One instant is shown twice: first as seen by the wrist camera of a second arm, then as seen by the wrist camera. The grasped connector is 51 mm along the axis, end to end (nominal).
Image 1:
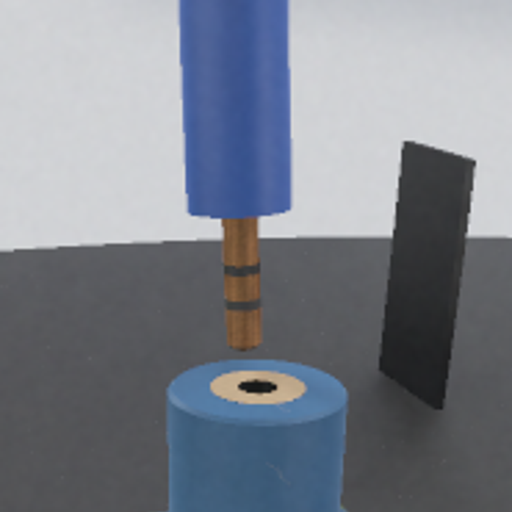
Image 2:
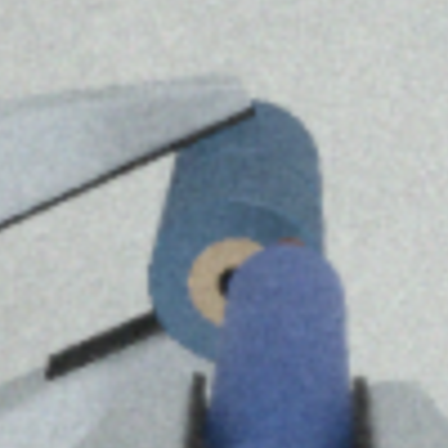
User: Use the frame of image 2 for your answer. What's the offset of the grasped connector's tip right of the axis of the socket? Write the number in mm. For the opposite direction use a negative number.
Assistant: 4.8
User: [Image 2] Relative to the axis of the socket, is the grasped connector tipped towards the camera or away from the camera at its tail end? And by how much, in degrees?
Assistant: towards, 3.4 degrees
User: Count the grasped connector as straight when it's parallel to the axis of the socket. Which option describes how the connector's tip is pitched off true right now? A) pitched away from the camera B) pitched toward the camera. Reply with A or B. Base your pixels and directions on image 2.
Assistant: A
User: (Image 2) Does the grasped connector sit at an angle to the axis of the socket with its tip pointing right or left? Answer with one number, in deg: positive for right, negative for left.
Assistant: 1.0
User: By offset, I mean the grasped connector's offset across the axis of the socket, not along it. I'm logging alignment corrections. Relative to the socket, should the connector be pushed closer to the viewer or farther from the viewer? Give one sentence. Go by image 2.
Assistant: It should be pushed farther from the viewer.
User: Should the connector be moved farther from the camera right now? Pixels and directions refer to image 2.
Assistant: Yes
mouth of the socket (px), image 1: [257, 387]
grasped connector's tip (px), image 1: [244, 347]
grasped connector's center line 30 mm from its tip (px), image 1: [234, 43]
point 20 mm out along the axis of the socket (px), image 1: [264, 177]
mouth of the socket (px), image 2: [236, 284]
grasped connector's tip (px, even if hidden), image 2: [289, 254]
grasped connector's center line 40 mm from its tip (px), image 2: [279, 416]
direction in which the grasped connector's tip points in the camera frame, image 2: [-0.06, -0.29, 0.95]
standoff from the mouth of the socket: 2.0 mm
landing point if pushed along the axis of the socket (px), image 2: [289, 247]
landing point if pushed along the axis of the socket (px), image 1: [244, 365]
